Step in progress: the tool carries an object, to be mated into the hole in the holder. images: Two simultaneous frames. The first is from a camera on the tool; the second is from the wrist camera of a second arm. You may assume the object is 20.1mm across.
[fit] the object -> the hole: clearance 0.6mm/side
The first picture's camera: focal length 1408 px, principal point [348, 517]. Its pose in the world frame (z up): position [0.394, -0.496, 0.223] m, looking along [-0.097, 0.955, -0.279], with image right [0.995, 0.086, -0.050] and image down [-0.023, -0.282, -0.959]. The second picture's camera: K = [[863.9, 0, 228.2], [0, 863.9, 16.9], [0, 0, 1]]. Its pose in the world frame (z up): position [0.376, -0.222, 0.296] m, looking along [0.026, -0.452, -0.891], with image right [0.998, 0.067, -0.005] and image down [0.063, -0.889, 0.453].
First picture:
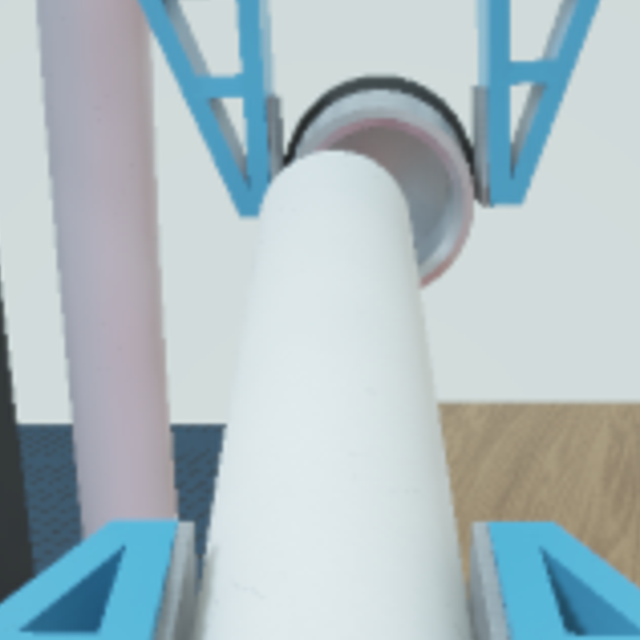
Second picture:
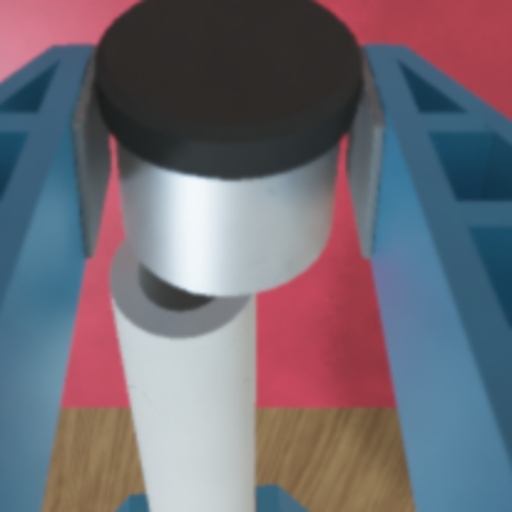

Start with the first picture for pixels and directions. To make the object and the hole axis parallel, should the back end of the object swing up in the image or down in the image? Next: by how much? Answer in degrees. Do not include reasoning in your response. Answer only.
up, 5°

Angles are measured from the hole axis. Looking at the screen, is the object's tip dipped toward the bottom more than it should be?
No

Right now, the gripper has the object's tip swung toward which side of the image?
Left

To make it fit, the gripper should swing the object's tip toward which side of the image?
Right

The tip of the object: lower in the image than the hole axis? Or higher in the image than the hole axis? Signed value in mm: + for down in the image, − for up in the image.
0
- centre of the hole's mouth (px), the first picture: [379, 205]
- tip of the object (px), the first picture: [334, 226]
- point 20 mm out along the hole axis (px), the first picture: [379, 237]
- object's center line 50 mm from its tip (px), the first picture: [333, 376]
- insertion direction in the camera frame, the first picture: [0.02, -0.40, 0.92]
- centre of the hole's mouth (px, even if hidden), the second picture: [227, 208]
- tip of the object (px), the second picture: [182, 271]
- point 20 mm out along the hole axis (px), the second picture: [226, 308]
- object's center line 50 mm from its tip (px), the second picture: [197, 439]
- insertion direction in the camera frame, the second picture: [0.01, -0.83, -0.56]
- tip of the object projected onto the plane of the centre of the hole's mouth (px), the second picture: [180, 208]
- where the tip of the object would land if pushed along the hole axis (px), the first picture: [337, 208]
